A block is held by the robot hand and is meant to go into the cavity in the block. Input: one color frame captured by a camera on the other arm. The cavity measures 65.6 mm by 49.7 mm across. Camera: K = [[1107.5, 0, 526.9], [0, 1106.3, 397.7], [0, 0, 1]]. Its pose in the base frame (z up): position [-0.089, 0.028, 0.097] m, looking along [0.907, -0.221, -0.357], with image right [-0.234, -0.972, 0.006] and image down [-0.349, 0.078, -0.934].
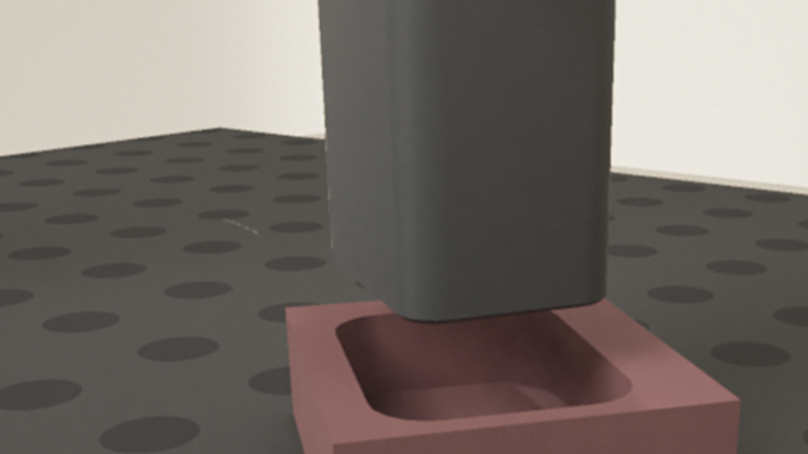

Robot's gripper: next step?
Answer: Turn the block 8° clockwise, as seen from its top. Move the block 8.8 mm closer to the camera. Then push it straight in.

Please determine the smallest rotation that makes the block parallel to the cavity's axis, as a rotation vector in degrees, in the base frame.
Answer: [0, 0, 0]

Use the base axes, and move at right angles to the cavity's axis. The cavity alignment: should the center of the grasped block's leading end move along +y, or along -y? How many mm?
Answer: -y, 0.5 mm

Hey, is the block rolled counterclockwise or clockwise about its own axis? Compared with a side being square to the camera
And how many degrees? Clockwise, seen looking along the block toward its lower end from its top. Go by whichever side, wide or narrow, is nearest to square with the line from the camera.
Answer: Counterclockwise, 21°

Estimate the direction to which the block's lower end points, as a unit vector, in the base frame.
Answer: [0.00, 0.00, -1.00]

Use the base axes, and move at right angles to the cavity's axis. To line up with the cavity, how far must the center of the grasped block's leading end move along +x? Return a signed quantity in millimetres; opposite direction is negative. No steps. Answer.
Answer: -9.1

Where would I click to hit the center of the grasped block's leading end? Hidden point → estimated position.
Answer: [462, 278]

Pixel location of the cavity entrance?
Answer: [473, 354]

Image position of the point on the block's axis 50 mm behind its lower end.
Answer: [458, 19]

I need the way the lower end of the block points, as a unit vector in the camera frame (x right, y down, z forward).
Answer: [-0.01, 0.93, 0.36]

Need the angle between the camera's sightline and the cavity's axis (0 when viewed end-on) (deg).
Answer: 71°

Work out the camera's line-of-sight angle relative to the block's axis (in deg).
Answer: 75°

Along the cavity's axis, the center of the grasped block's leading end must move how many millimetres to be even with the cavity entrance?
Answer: 13.4 mm

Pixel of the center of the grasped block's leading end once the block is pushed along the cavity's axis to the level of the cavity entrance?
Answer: [462, 340]

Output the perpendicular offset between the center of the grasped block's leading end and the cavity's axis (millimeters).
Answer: 9.1 mm
